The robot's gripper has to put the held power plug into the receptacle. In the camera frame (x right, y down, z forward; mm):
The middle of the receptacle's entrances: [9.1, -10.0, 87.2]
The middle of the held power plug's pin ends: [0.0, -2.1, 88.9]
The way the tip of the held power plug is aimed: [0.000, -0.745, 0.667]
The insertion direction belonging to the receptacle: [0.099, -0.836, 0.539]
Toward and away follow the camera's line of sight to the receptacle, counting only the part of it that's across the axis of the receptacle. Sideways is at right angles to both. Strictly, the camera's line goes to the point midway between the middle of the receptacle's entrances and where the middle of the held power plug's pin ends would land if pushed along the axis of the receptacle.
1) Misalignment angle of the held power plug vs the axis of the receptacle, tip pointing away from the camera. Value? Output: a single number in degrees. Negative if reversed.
+9
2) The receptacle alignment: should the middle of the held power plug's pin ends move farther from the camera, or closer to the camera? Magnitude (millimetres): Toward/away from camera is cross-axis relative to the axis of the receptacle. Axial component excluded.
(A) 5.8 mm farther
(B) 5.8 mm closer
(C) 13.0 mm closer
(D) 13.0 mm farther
B
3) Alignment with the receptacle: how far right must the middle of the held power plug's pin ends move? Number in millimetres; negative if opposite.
+8.4
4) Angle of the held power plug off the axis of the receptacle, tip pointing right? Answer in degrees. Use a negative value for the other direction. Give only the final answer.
-6
